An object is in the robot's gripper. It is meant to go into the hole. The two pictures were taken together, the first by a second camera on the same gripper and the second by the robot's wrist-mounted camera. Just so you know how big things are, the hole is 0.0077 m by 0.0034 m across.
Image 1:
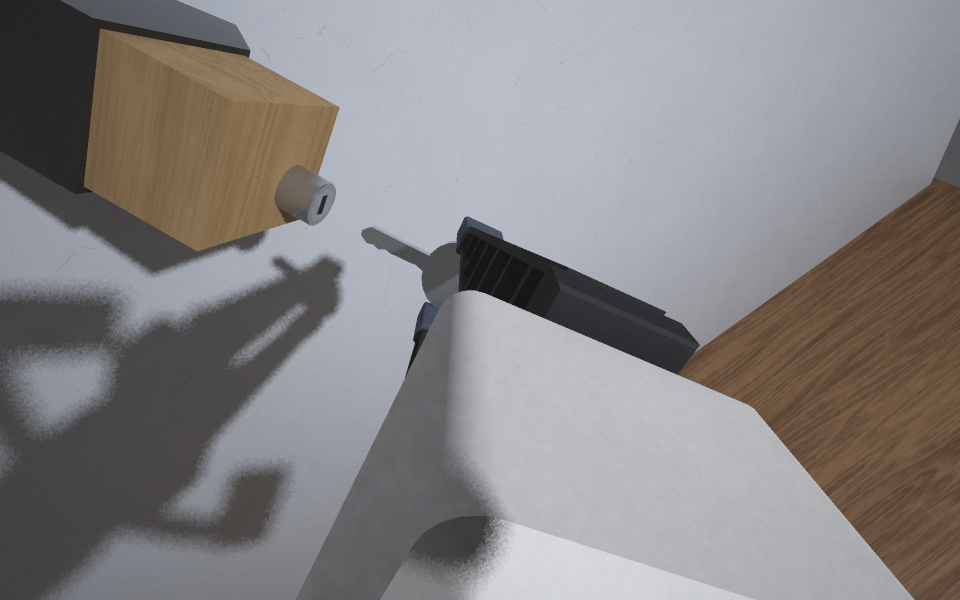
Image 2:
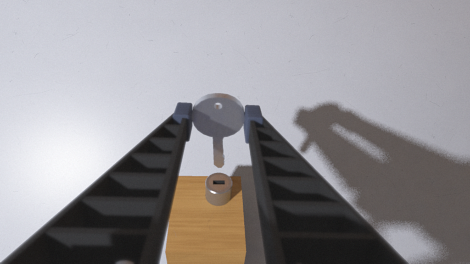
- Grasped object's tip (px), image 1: [363, 231]
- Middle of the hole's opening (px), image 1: [322, 204]
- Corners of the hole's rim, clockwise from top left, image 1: [322, 196], [327, 194], [321, 213], [316, 214]
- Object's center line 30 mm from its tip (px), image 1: [437, 268]
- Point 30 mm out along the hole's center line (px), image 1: [393, 244]
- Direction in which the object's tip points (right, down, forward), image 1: [-0.89, -0.45, 0.07]
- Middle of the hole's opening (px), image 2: [218, 182]
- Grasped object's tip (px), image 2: [219, 166]
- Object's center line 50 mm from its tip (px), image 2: [217, 99]
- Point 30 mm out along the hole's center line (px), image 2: [220, 149]
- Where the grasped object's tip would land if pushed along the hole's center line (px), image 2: [218, 186]
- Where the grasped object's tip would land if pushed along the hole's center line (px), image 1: [317, 206]

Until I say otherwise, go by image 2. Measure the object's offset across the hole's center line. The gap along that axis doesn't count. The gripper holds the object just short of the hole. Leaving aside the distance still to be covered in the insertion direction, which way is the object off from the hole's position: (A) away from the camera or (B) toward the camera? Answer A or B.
B

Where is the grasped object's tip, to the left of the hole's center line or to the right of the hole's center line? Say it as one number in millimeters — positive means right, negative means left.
+0.1

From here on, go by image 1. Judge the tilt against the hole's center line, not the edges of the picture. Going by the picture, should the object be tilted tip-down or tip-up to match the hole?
tip-up

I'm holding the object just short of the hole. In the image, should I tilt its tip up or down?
Up

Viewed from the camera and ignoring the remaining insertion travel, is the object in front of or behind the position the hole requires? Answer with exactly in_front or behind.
in_front

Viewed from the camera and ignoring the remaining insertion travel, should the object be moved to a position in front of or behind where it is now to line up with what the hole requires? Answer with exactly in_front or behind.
behind
